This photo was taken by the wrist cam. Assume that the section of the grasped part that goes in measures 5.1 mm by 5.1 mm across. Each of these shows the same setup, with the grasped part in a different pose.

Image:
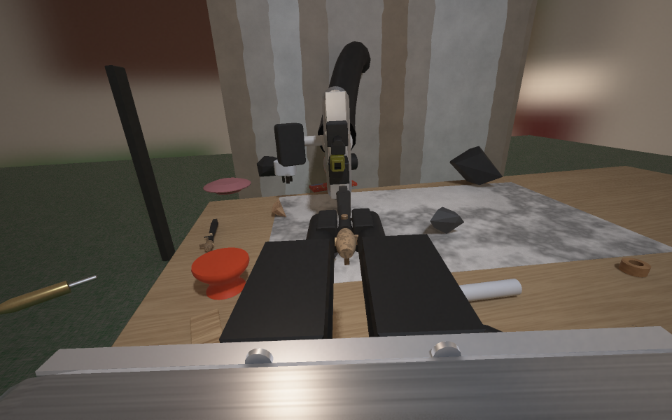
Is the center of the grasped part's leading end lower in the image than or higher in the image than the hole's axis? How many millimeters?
1 mm lower
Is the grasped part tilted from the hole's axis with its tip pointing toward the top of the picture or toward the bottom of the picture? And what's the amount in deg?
2° up
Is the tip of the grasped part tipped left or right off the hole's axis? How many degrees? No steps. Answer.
1° right
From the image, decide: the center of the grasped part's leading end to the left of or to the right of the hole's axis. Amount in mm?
3 mm right
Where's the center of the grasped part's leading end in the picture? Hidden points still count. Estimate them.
[343, 189]
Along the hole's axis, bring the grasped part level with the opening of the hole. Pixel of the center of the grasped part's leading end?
[340, 166]
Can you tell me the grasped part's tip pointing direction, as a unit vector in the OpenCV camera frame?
[0.01, -0.39, 0.92]

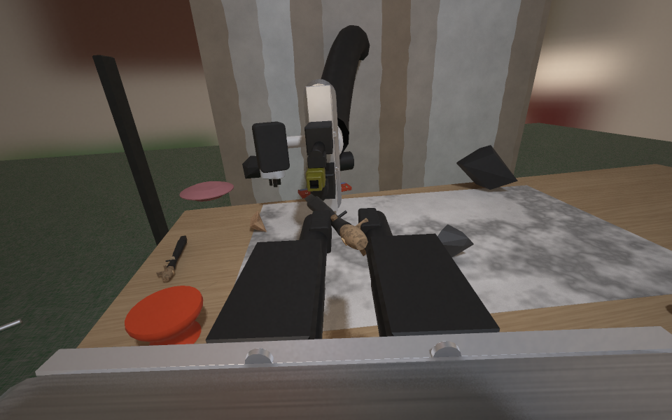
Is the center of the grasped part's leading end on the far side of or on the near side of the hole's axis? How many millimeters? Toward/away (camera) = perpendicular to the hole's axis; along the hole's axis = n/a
5 mm to the far side
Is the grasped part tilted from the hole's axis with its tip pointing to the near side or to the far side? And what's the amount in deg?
12° to the far side
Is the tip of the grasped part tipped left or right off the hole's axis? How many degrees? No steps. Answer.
18° left
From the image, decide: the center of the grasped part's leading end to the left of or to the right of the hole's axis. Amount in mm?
0 mm
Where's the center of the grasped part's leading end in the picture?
[309, 199]
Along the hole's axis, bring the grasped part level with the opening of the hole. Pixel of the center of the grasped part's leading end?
[311, 191]
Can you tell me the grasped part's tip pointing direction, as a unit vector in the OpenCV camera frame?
[-0.35, -0.26, 0.90]

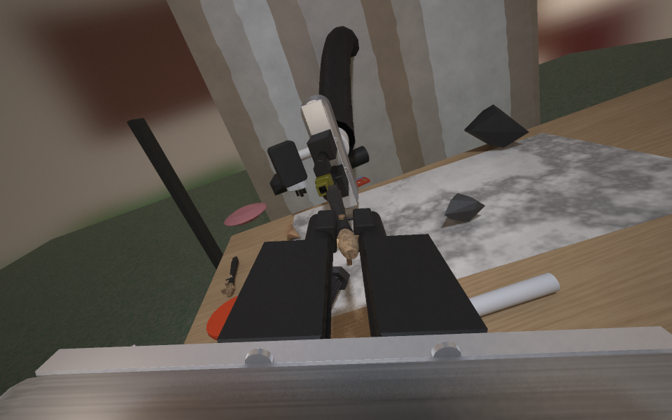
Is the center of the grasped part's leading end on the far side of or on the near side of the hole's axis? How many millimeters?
18 mm to the near side
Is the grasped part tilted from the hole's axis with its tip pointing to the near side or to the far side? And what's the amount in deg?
2° to the far side
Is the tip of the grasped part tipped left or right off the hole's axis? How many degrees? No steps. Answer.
8° left
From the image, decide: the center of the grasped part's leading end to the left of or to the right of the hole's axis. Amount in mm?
6 mm right
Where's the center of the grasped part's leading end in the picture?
[332, 189]
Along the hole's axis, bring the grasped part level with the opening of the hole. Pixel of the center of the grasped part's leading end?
[334, 169]
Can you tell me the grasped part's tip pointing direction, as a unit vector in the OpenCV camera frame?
[-0.11, -0.40, 0.91]

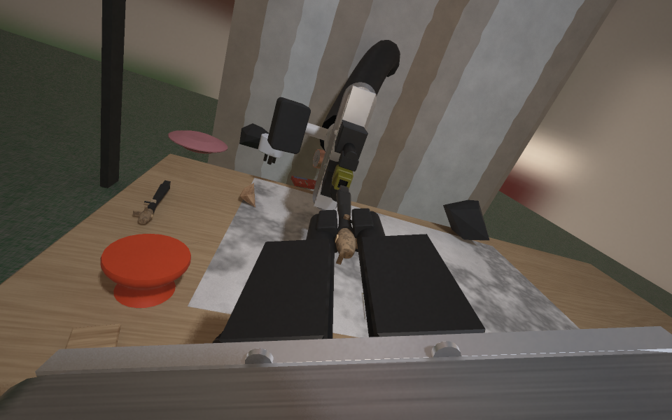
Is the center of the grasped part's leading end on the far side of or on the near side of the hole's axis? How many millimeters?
0 mm
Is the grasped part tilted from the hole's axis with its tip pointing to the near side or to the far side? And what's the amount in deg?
0°
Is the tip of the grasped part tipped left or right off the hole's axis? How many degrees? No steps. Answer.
0°
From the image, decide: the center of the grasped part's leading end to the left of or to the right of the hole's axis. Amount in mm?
0 mm
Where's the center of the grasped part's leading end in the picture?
[343, 189]
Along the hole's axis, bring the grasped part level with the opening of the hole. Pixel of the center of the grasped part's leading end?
[342, 184]
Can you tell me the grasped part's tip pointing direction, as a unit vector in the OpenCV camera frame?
[0.01, -0.39, 0.92]

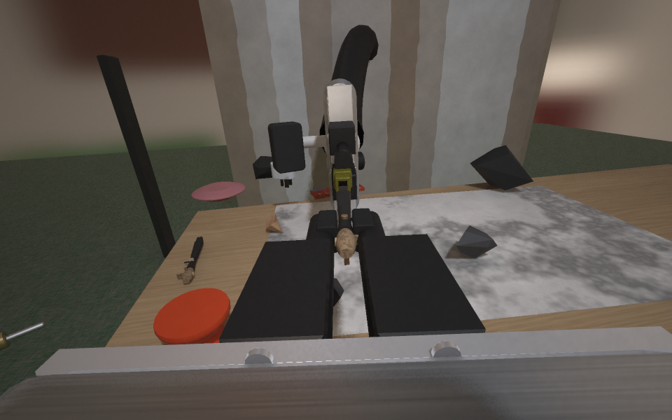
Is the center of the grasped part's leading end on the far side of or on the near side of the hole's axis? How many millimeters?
0 mm
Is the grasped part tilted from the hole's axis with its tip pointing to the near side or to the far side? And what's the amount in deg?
0°
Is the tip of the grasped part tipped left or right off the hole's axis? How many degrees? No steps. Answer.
0°
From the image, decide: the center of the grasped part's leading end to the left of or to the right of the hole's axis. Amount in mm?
0 mm
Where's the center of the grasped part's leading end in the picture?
[343, 189]
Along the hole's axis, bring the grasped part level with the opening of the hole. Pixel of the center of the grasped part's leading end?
[342, 185]
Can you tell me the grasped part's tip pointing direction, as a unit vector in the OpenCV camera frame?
[0.01, -0.39, 0.92]
